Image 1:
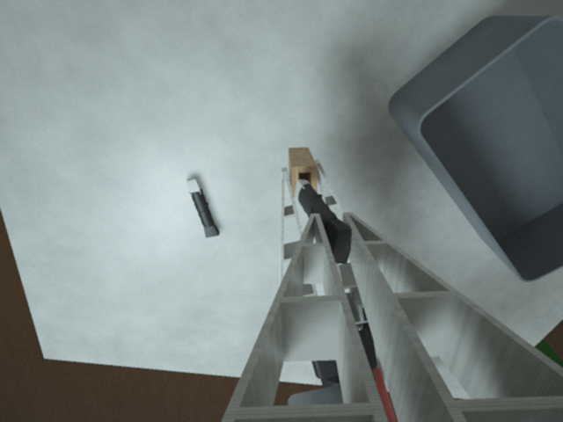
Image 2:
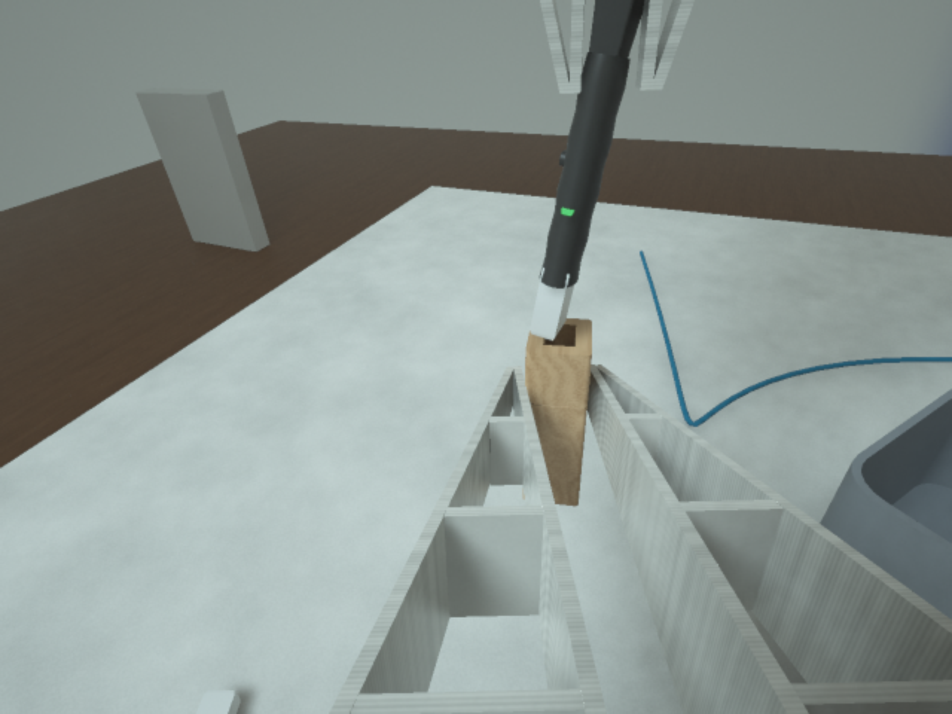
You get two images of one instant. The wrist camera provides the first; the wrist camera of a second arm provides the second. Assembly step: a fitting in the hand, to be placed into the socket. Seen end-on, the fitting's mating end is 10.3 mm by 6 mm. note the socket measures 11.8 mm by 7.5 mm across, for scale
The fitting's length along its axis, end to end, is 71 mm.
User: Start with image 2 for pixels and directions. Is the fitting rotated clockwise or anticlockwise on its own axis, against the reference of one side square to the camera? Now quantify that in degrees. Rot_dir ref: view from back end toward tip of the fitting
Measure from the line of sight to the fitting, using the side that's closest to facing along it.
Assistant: 10 degrees clockwise
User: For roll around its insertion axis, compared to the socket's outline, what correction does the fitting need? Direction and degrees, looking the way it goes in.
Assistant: Counterclockwise 12°
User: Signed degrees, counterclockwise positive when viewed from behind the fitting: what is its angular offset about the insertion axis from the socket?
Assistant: -12
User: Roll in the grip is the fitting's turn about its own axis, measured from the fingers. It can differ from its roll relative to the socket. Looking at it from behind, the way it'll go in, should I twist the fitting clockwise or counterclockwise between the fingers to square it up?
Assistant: counterclockwise
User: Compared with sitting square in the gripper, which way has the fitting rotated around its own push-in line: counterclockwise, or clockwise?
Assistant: It has rotated clockwise, by 12 degrees.
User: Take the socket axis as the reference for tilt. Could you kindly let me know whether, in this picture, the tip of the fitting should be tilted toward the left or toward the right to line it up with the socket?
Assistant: The tip should be tilted toward the right.
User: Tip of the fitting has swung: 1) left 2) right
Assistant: 1
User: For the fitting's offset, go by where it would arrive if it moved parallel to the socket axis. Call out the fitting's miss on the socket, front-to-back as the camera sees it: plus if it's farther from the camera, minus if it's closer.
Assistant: -2.4 mm
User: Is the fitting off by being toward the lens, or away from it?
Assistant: Toward the lens, 2.4 mm.
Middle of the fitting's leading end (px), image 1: (300,187)
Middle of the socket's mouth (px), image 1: (304,181)
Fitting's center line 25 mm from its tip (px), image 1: (311,202)
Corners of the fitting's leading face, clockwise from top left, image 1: (297,179), (305,180), (302,194), (294,193)
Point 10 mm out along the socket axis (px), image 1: (306,187)
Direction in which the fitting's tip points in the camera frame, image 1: [-0.19, -0.40, 0.90]
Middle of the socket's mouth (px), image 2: (560,334)
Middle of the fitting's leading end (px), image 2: (547,329)
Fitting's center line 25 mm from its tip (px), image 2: (570,227)
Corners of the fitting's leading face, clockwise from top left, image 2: (542,319), (562,325), (552,340), (531,333)
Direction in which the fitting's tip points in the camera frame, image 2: [-0.13, 0.86, 0.50]
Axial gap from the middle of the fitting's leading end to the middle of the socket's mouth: 2.3 mm
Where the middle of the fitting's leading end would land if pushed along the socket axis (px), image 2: (546,338)
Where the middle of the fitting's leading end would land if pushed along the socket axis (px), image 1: (299,185)
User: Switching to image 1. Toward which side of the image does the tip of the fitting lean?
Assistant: Left
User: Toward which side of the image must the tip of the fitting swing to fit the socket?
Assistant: Right
